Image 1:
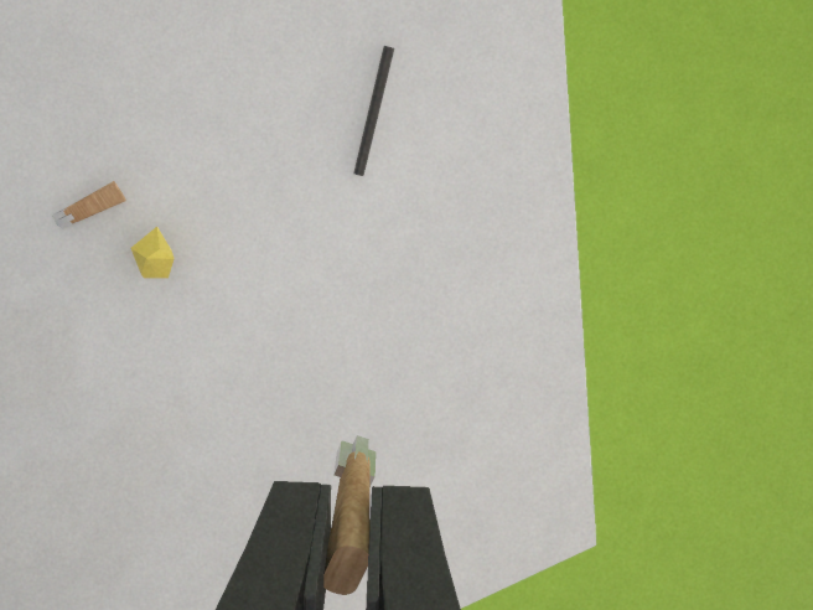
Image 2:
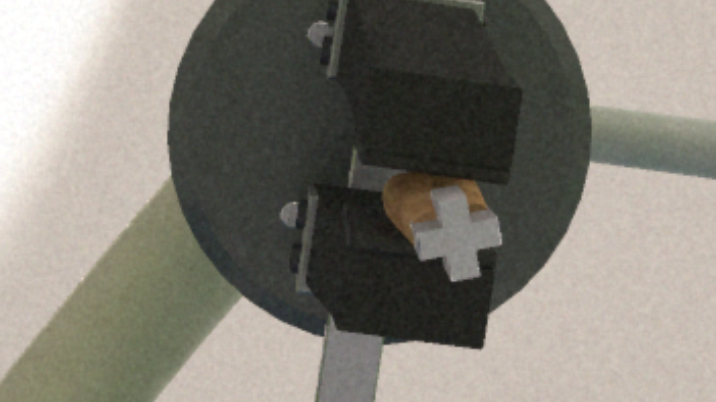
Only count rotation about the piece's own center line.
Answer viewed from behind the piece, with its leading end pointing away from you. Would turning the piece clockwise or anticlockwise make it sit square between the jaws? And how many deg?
anticlockwise, 19°

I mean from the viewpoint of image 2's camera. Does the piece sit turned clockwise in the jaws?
no

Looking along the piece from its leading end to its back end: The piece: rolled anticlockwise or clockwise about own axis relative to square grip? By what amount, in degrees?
anticlockwise, 19°
